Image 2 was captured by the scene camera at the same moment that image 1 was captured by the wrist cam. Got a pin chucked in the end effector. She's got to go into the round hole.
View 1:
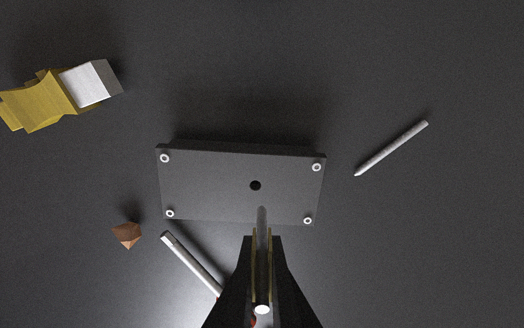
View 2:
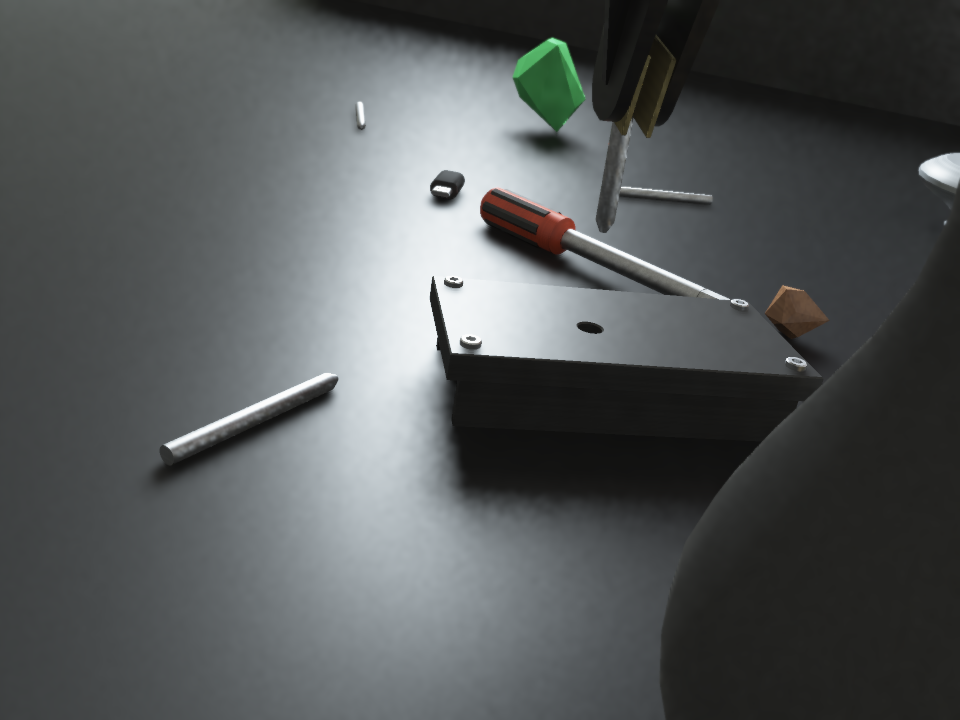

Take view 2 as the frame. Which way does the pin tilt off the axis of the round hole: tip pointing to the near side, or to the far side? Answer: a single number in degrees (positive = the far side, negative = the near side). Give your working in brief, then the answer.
If it were straight, the pin would be seen about 73° from end-on
It's seen about 77° from end-on
Its tail end leans 77 - 73 = 4° to the far side, so its tip points to the near side
=> -4

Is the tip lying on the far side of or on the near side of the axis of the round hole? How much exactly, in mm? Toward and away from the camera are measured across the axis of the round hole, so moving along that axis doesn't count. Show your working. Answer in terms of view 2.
View 2: tip at (603, 231), round hole at (590, 327)
View 1: tip at (261, 206), round hole at (255, 185)
Let g be the gap along the axis, d the offset away from view 2's camera, and s the offset to the right in view 2
s ≈ -2.0 mm
In view 2 it looks 23.8 mm out along the axis: 0.92 g + 0.39 d = 23.8
In view 1 it looks 10.4 mm out along the axis: 0.5 g + 0.82 d - 0.29 s = 10.4
Solving: g = 28.0 mm, d = -5.1 mm
=> Near side, 5.1 mm

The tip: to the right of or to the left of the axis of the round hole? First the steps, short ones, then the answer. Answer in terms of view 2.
Tip at (603, 231), round hole at (590, 327)
Gap along the axis ≈ 28.0 mm
Pushed straight in, it lands at (581, 333)
Its miss has a component of 7.5 px left
Scale that way ≈ 3.81 px/mm
Offset = 7.5 / 3.81 = 2.0 mm
=> Left
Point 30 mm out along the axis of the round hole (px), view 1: (254, 215)
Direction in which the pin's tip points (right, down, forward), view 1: [0.00, -0.50, 0.87]
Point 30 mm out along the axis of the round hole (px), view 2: (613, 220)
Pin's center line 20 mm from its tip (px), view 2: (617, 150)
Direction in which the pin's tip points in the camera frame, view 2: [-0.12, 0.92, 0.38]
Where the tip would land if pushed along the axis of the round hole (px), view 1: (261, 179)
